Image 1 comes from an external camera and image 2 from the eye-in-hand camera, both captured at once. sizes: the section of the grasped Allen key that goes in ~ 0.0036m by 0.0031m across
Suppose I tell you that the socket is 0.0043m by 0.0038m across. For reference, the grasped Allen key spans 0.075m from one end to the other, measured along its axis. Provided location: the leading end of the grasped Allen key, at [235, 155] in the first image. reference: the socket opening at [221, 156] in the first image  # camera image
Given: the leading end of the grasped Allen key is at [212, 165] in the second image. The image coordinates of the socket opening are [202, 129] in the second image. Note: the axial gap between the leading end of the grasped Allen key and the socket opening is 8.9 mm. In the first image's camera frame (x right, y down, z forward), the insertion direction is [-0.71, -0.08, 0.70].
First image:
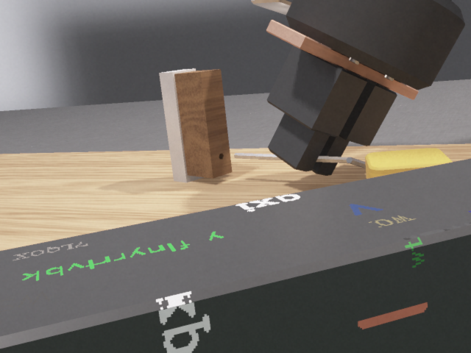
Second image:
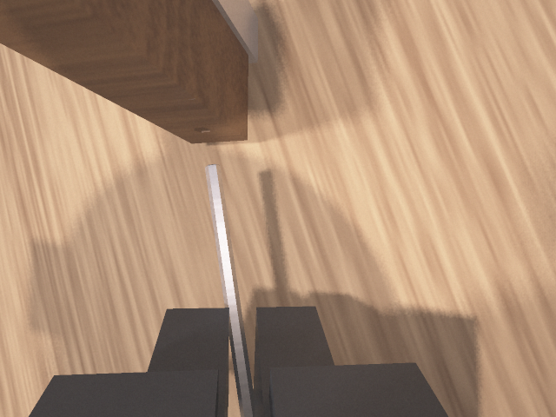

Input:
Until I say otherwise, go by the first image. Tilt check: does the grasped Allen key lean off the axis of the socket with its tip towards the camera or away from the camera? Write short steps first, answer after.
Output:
If it were straight, the grasped Allen key would be seen about 46° from end-on
It's seen about 55° from end-on
Its back end leans 55 - 46 = 9° away from the camera, so its tip points towards the camera
Answer: Towards
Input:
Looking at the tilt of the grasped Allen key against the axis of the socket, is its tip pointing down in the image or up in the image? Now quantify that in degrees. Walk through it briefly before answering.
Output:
Tip at [235, 155]
50 mm back along its center line: [311, 158]
If it were straight, that would be at [302, 160]
The difference has a component of 2.8 px up in the image
At about 1.87 px/mm, that's 2.8 / 1.87 = 1.5 mm
Its back end leans asin(1.5 / 50) = 2° that way, so its tip points down in the image
Answer: Down, 2 deg
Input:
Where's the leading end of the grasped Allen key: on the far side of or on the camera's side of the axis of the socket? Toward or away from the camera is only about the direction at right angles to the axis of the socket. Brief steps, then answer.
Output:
The first image: tip at [235, 155], socket at [221, 156]
The second image: tip at [212, 165], socket at [202, 129]
Let g be the gap along the axis, d the offset away from the first image's camera, and s the offset downward in the first image
s ≈ -1.3 mm
In the first image it looks 8.2 mm out along the axis: 0.7 g + 0.72 d = 8.2
In the second image it looks 8.0 mm out along the axis: 0.96 g - 0.05 d + 0.27 s = 8.0
Solving: g = 8.8 mm, d = 2.8 mm
Answer: Far side
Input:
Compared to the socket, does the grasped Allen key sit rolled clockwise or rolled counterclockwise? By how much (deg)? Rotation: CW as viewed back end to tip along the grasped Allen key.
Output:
Can't tell exactly from this view: probably between 26 deg clockwise and 13 deg counterclockwise. I'd look again from closer, or from another side.
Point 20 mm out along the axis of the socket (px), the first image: [245, 158]
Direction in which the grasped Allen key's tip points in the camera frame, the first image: [-0.82, -0.06, 0.57]
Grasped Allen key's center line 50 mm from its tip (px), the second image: [244, 385]
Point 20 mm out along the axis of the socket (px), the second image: [200, 213]
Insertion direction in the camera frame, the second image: [0.00, -1.00, 0.08]
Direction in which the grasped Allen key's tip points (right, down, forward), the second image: [-0.16, -0.98, 0.10]
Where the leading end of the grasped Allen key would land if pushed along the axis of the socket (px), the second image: [213, 128]
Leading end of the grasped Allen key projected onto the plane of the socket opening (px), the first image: [224, 154]
